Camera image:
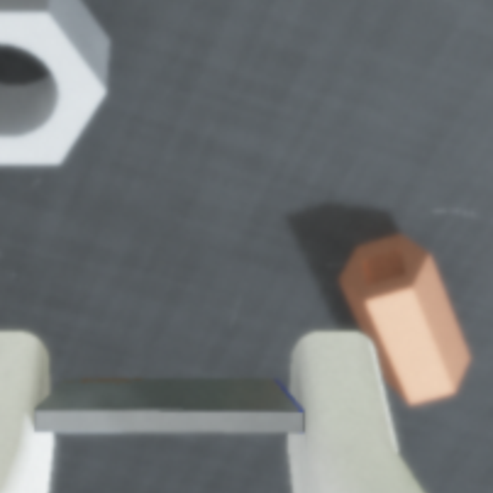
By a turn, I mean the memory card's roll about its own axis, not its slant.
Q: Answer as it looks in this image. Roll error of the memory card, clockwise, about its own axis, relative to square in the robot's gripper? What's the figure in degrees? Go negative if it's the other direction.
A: 0
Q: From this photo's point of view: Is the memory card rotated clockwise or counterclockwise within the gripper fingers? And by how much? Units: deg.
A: 0°
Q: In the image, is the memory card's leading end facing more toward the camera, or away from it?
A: away
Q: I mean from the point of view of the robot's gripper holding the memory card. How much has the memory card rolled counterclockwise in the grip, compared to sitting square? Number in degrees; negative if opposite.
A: 0
